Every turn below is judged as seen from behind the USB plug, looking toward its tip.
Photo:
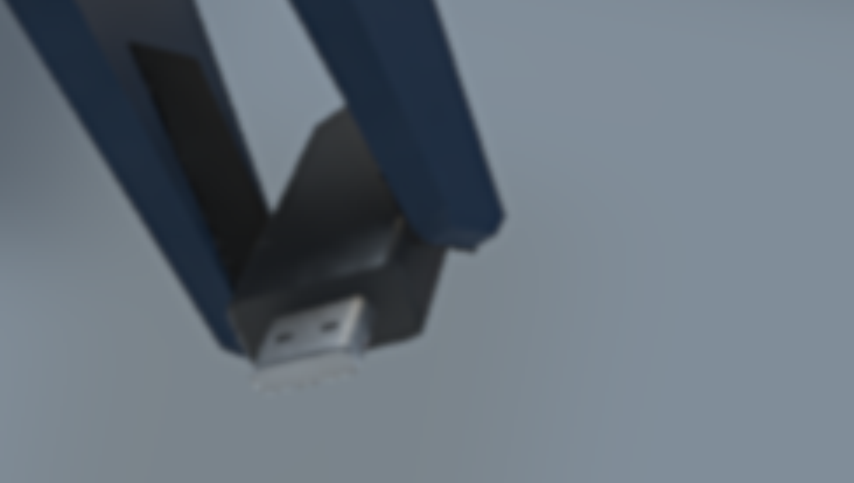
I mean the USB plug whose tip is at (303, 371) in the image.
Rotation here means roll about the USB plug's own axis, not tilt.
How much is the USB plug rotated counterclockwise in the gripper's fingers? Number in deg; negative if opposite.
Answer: 17
